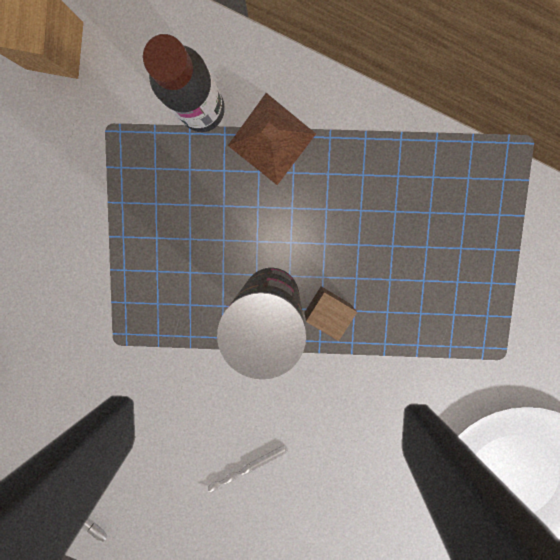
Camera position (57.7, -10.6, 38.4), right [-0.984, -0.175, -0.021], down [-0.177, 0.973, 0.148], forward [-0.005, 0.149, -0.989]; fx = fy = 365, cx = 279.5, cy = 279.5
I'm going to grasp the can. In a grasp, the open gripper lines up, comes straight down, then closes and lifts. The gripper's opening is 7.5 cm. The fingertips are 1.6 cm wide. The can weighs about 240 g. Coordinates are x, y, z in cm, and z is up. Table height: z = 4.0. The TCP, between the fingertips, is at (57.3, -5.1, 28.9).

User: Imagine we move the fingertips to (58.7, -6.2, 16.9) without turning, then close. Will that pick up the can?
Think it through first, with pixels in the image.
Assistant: Open fingertips: (196, 295) and (321, 297)
Their height above the table: 12.9 cm
Way in: clear.
The fingers overlap it by 0.5 cm from their tips.
They meet a corner or a slope.
That's too steep for friction to hold.
Answer: No

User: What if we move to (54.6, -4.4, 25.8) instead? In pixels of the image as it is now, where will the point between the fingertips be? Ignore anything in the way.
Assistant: (339, 410)

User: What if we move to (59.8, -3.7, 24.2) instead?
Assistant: (207, 384)
